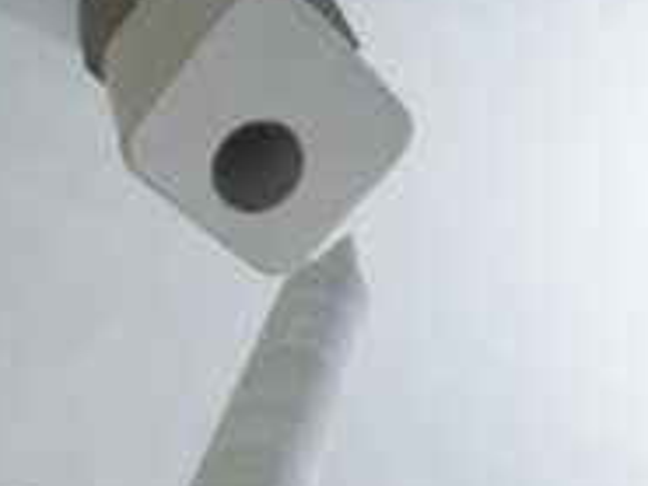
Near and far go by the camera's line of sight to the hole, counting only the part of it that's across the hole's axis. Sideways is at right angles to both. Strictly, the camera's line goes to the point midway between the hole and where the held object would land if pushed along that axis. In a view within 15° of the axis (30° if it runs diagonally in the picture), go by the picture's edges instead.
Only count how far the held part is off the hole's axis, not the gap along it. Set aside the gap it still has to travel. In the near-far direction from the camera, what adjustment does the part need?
Move it nearer the camera.
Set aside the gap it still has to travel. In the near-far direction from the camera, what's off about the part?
It's too far from the camera.
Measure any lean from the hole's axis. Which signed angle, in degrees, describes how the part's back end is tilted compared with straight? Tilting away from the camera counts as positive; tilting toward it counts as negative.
-12.1°
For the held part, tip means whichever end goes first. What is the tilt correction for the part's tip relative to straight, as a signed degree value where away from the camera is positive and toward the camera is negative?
-12.1°
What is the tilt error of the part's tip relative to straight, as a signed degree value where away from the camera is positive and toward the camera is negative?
+12.1°
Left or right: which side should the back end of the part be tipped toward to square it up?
Right
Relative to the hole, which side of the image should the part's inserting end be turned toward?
Left
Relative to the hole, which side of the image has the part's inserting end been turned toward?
Right
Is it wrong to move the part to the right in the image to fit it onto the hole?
Yes
